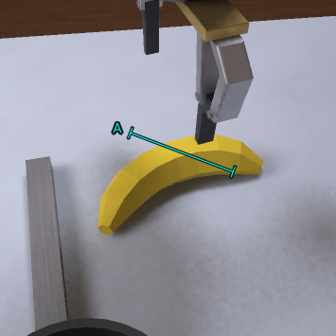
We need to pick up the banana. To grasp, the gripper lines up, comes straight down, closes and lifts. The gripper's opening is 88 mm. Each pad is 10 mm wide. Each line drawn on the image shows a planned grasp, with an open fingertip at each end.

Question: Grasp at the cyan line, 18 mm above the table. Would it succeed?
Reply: No
